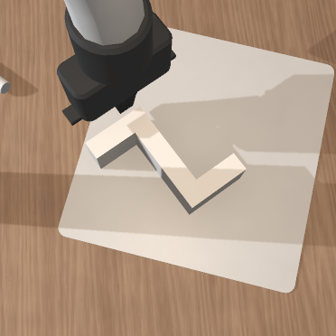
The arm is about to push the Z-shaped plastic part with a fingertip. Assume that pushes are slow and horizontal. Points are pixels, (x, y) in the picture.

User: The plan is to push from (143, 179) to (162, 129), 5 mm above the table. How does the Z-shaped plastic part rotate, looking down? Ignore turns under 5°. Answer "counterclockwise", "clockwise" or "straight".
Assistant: clockwise
